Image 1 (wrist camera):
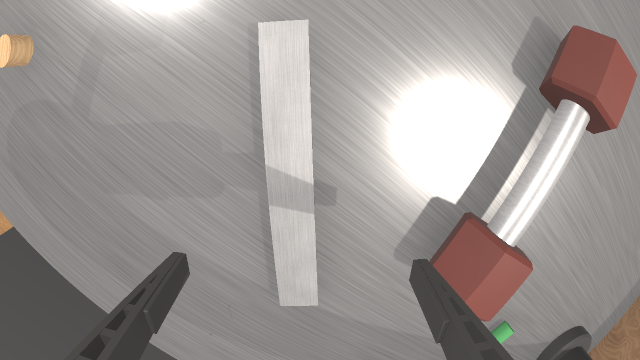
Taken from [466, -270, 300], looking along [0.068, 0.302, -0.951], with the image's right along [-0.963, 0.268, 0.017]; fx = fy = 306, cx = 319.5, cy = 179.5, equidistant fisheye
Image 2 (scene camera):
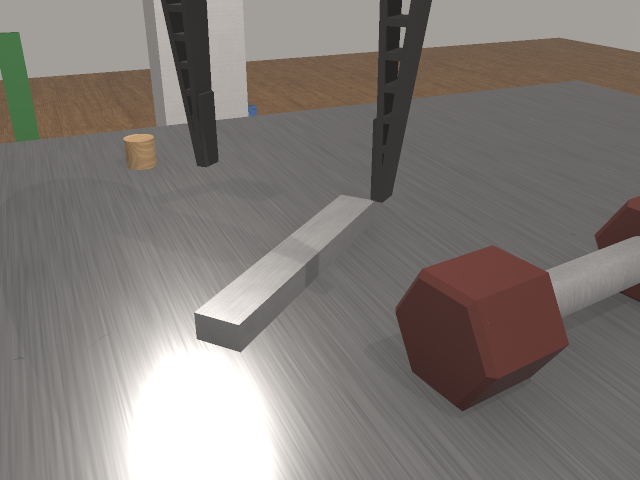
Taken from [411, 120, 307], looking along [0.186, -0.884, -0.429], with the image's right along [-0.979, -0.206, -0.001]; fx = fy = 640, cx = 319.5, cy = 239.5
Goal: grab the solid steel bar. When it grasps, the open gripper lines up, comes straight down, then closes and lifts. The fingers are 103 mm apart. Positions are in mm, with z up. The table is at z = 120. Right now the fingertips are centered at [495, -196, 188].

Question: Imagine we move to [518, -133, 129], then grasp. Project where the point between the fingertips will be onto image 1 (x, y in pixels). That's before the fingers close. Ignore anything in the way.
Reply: [297, 299]

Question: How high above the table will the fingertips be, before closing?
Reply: 9 mm

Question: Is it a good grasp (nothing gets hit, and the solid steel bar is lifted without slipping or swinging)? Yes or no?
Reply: No
